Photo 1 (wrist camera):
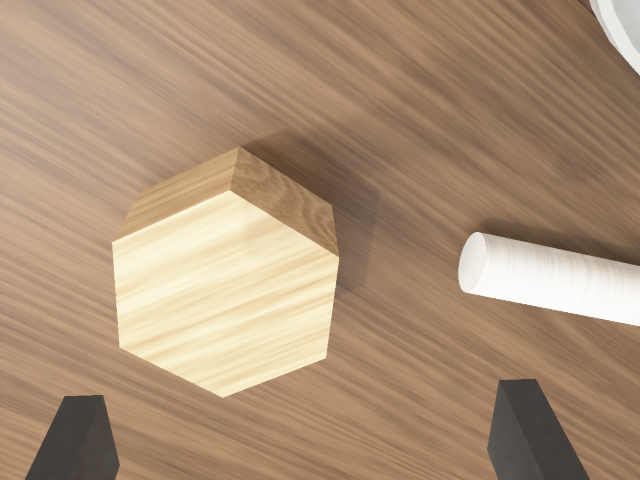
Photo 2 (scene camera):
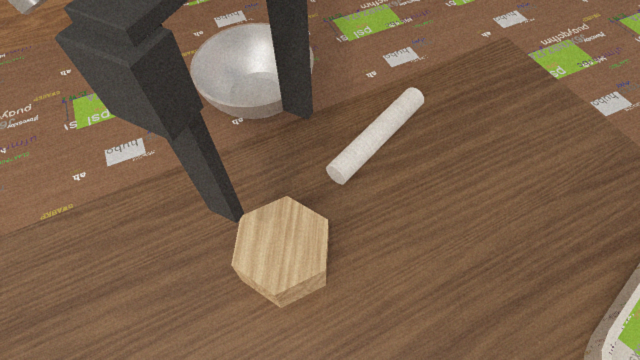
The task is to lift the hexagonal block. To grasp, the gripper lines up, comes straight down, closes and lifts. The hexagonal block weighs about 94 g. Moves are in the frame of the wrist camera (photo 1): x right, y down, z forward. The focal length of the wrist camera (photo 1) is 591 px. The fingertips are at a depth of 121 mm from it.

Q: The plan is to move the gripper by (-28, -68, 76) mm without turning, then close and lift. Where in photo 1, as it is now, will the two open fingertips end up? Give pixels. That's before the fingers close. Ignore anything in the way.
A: (109, 152) and (344, 147)

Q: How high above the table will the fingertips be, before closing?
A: 7 mm

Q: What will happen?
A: It slips out as the fingers close.
